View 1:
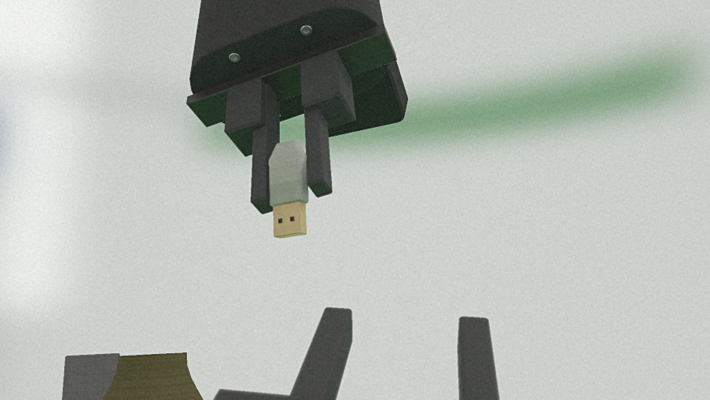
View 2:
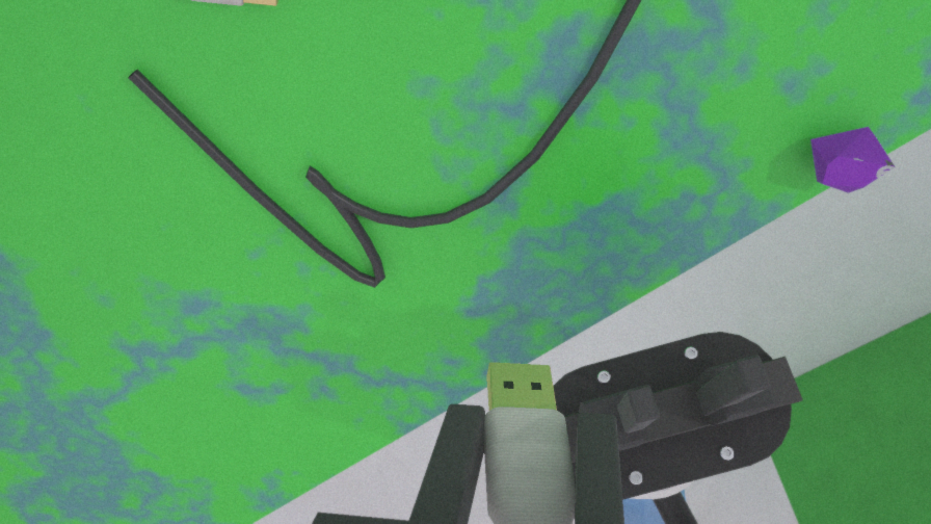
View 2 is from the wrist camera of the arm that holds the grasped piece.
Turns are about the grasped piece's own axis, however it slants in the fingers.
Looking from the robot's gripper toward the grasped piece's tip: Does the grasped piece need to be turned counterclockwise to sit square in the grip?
yes

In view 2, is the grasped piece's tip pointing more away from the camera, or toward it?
away

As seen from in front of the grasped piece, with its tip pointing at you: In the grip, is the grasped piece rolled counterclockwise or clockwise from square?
counterclockwise
